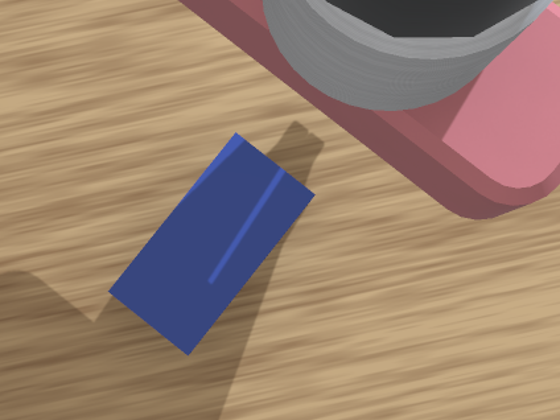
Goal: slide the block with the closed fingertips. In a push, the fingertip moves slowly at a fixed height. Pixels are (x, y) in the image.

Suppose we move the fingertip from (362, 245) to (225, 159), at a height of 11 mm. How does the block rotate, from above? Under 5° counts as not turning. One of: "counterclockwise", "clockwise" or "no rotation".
counterclockwise
